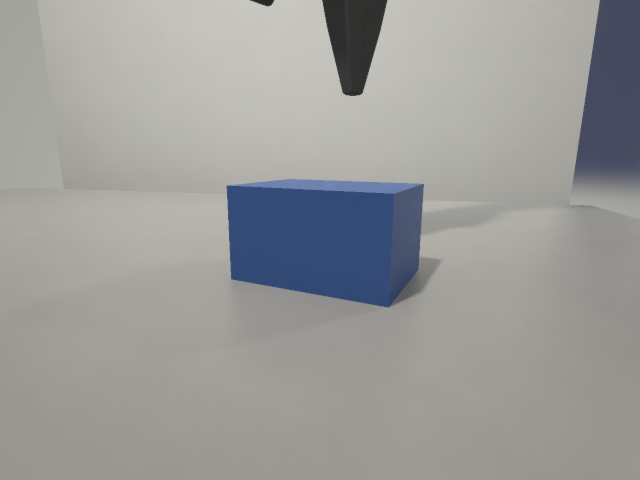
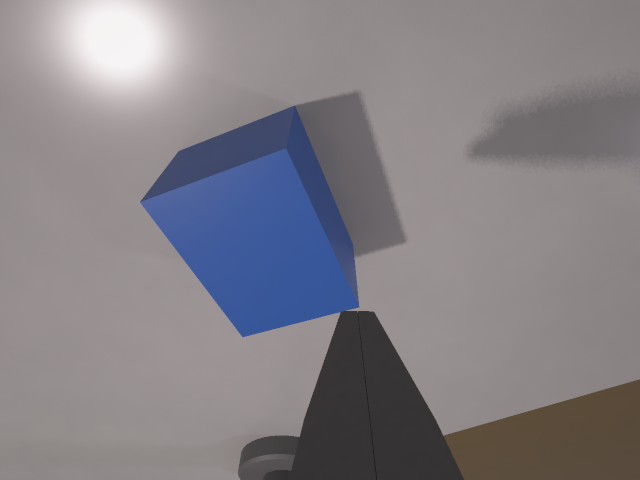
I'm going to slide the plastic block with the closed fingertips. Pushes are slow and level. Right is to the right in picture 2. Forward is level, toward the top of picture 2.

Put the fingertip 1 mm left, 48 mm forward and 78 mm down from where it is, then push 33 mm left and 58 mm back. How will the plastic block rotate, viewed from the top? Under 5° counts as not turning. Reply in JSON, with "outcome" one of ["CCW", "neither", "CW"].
{"outcome": "CCW"}
